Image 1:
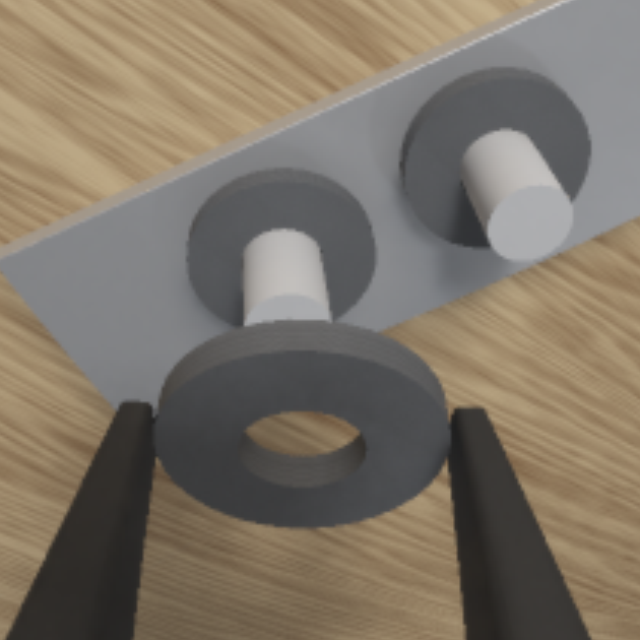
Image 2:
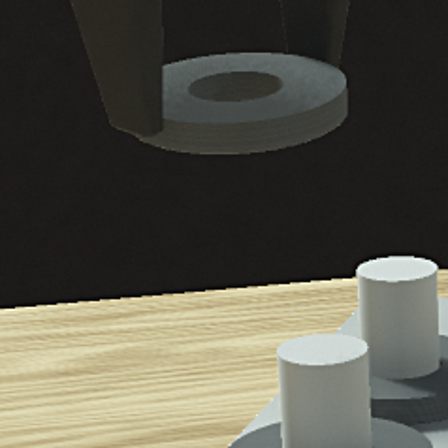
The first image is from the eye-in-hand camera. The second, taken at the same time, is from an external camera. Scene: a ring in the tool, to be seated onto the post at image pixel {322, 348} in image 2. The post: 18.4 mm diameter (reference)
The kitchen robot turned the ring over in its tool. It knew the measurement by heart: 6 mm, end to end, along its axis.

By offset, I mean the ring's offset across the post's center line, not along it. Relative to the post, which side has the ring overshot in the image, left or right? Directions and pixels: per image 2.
Left
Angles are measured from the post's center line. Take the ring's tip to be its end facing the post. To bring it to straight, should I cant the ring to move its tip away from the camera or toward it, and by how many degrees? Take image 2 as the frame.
Tip toward the camera, 7°
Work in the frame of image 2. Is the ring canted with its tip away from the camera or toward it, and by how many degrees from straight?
Tip away from the camera, 7°
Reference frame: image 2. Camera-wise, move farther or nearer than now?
Nearer
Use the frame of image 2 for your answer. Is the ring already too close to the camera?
No
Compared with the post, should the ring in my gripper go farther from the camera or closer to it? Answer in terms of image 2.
It should go closer to the camera.
